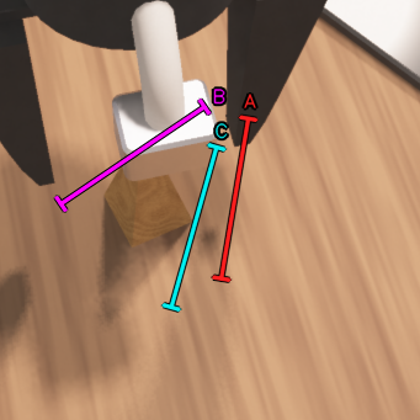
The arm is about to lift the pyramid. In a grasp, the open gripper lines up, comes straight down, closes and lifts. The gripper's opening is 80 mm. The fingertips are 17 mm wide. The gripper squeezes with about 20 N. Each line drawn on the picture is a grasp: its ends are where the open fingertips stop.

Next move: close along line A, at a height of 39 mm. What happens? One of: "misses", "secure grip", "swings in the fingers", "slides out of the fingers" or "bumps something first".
misses
